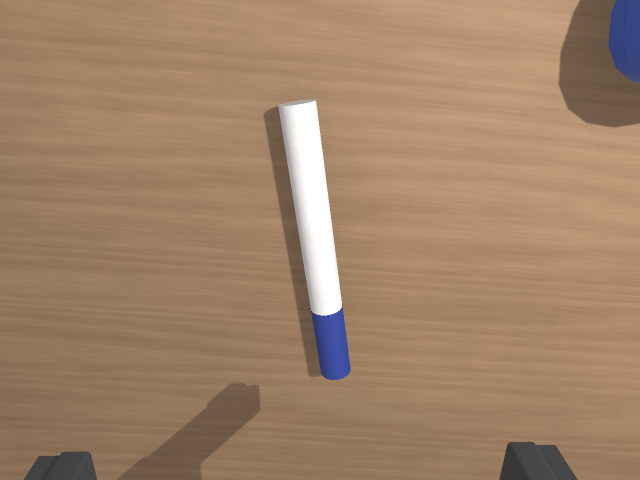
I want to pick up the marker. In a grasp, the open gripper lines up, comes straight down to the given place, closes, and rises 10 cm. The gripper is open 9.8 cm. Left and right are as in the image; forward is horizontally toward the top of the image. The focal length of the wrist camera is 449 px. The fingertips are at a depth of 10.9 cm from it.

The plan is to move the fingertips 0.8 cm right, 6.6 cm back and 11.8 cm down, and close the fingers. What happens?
It's held firmly, and lifts cleanly.

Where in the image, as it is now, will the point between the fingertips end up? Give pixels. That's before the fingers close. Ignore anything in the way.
[317, 372]

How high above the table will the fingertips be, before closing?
0.8 cm
